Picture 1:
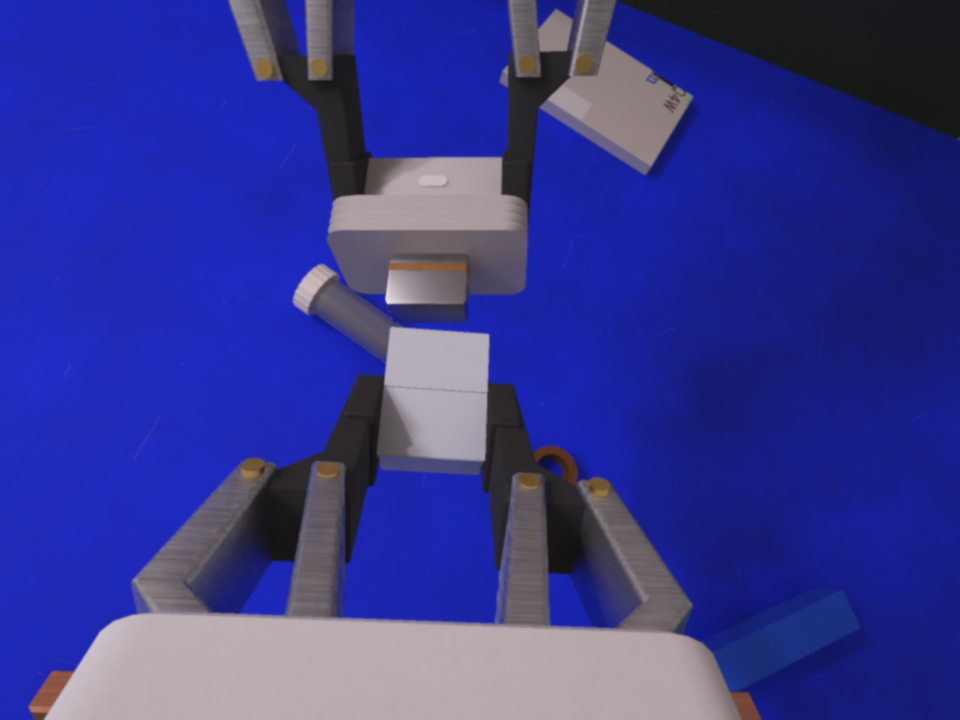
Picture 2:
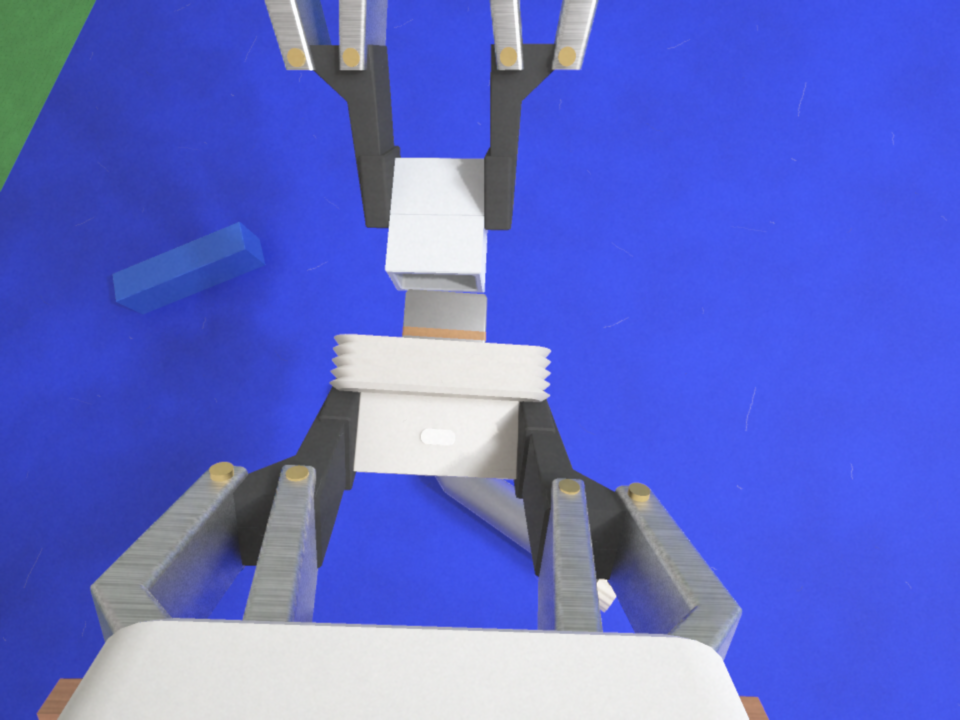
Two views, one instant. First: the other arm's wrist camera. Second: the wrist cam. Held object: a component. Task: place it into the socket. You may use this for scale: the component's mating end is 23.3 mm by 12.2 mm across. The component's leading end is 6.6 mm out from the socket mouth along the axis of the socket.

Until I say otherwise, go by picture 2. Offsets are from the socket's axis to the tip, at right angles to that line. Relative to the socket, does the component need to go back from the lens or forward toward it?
Back from the lens, 5.8 mm.

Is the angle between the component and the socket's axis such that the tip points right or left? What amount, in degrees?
0°

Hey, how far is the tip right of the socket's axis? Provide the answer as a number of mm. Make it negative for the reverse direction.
3.3

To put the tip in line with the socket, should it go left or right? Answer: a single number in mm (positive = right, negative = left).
-3.3

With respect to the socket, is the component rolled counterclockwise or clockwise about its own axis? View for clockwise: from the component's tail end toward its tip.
Clockwise

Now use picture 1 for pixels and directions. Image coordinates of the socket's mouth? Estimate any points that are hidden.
(439, 342)

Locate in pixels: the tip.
(427, 313)

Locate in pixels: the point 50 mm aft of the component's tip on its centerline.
(438, 180)

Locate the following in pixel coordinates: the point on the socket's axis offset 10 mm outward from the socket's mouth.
(441, 312)

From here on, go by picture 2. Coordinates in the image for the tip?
(446, 297)

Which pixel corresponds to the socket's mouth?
(436, 282)

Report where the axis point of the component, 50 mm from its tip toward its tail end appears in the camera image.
(435, 471)

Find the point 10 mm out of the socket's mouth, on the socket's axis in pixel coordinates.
(434, 313)

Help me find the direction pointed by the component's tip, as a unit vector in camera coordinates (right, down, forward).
[0.05, -0.98, 0.21]

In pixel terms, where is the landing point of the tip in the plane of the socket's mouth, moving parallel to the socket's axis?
(448, 276)

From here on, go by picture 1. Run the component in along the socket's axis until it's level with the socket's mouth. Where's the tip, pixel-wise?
(425, 333)

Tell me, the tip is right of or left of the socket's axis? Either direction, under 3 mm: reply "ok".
Left

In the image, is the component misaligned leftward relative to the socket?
Yes
